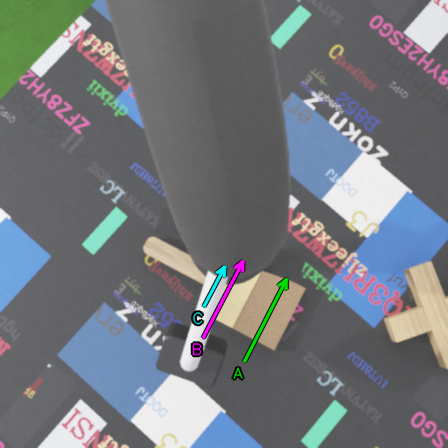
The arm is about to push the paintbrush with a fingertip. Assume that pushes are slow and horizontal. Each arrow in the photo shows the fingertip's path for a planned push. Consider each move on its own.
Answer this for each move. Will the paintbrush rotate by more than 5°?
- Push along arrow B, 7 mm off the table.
Yes.
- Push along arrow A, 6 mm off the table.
Yes.
